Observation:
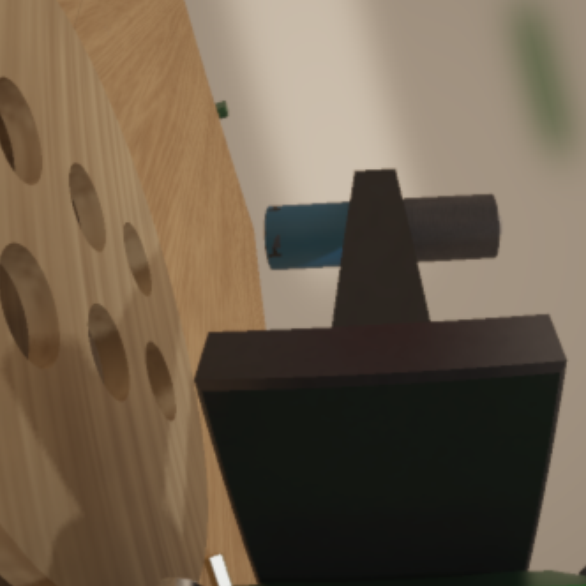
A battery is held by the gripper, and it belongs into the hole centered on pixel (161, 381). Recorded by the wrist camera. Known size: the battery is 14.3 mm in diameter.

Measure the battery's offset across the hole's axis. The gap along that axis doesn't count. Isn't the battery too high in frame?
Yes
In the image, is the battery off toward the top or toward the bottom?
Top
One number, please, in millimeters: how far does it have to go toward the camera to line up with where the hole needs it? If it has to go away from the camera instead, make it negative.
+20.3 mm
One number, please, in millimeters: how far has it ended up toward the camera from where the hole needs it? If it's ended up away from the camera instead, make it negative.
-20.3 mm
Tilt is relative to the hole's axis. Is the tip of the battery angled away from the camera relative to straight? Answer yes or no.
yes
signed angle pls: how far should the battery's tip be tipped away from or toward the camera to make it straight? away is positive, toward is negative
-5°
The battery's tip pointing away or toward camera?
away
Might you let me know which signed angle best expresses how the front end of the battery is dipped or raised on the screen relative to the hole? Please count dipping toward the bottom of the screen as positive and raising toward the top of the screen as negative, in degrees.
-13°
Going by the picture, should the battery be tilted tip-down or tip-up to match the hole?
tip-down
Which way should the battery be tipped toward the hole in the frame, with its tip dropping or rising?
dropping
